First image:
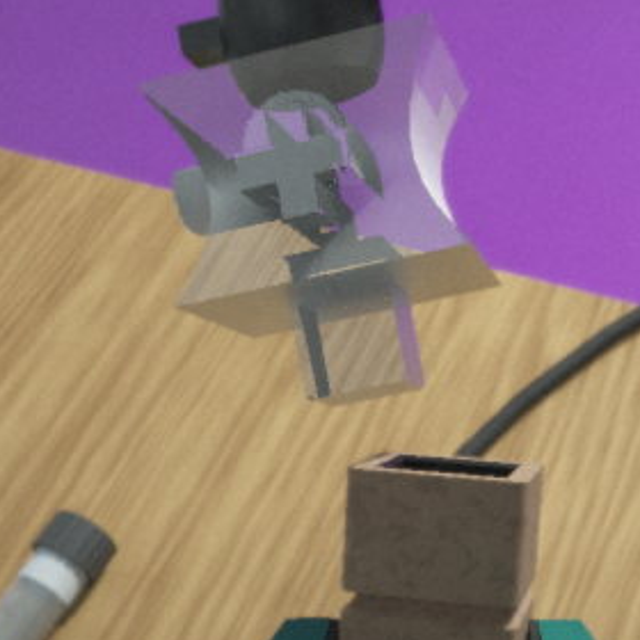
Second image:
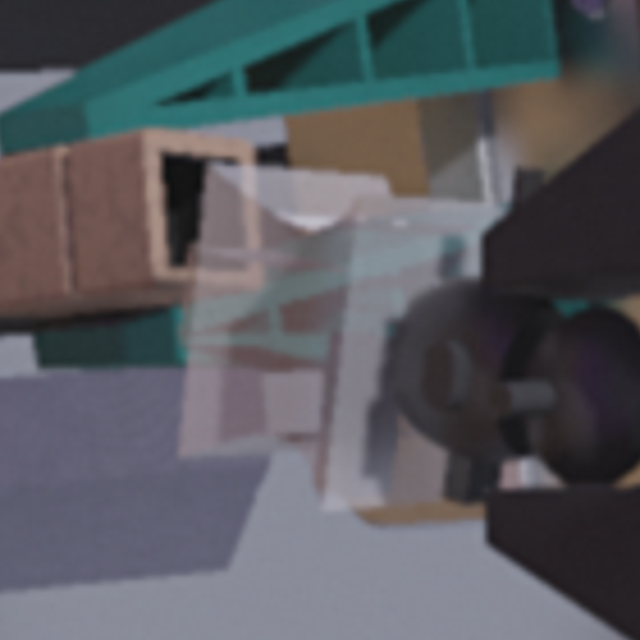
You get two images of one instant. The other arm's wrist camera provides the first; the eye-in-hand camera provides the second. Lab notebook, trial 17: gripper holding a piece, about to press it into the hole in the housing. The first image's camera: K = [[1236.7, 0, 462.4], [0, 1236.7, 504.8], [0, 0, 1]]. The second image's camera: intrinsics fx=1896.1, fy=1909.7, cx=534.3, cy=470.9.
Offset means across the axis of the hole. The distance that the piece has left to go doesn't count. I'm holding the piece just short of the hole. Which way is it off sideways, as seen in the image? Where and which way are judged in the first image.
Left.

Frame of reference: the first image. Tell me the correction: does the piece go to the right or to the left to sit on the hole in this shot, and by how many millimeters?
To the right, 6.2 millimeters

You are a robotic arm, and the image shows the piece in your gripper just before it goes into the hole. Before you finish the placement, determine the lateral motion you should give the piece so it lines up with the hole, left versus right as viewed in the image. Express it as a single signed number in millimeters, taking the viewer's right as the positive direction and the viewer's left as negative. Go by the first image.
+6.2 mm

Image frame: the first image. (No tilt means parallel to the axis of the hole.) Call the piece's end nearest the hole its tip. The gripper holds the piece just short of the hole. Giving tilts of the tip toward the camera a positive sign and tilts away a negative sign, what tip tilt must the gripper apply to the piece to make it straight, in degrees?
-10°

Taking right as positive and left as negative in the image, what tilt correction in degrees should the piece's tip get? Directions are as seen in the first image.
-14°

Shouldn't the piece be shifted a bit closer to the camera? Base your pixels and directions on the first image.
Yes
